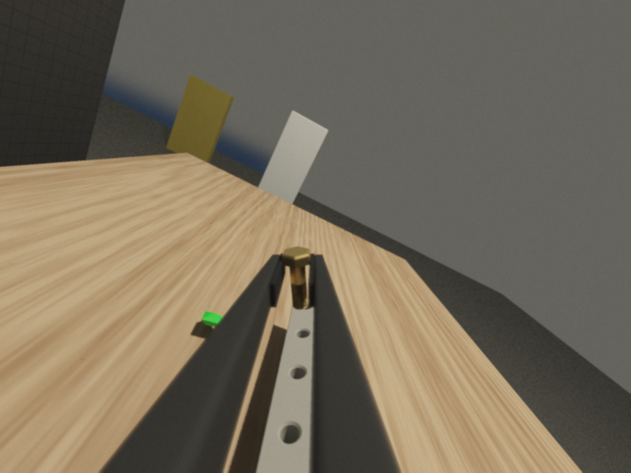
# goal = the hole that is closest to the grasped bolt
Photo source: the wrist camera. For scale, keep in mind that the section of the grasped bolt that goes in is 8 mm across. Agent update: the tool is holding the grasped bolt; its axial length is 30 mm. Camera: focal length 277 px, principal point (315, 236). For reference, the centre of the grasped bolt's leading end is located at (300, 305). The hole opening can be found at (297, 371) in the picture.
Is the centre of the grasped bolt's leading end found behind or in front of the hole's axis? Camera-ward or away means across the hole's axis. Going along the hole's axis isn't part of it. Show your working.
Leading end at (300, 305), hole at (297, 371)
Gap along the axis ≈ 44.4 mm
Pushed straight in, it lands at (301, 376)
Its miss has a component of 4.9 px toward the viewer
Scale that way ≈ 1.37 px/mm
Offset = 4.9 / 1.37 = 3.6 mm
Final answer: in front
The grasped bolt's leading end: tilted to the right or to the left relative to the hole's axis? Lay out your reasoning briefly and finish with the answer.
Leading end at (300, 305)
30 mm back along its center line: (296, 251)
If it were straight, that would be at (299, 249)
The difference has a component of 3.1 px to the left
At about 2.13 px/mm, that's 3.1 / 2.13 = 1.5 mm
Its back end leans asin(1.5 / 30) = 3° that way, so its leading end points to the right
Final answer: right
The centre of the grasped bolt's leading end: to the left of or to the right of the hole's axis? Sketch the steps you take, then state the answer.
Leading end at (300, 305), hole at (297, 371)
Gap along the axis ≈ 44.4 mm
Pushed straight in, it lands at (301, 376)
Its miss has a component of 3.7 px to the right
Scale that way ≈ 1.79 px/mm
Offset = 3.7 / 1.79 = 2.1 mm
Final answer: right
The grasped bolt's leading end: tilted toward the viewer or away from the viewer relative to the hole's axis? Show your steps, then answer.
Leading end at (300, 305)
30 mm back along its center line: (296, 251)
If it were straight, that would be at (299, 249)
The difference has a component of 1.5 px toward the viewer
At about 0.72 px/mm, that's 1.5 / 0.72 = 2.1 mm
Its back end leans asin(2.1 / 30) = 4° that way, so its leading end points away from the viewer
Final answer: away
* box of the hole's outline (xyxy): [289, 366, 305, 377]
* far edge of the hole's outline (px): (297, 366)
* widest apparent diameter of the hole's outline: 16 px
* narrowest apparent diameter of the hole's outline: 12 px
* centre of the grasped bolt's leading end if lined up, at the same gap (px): (296, 302)
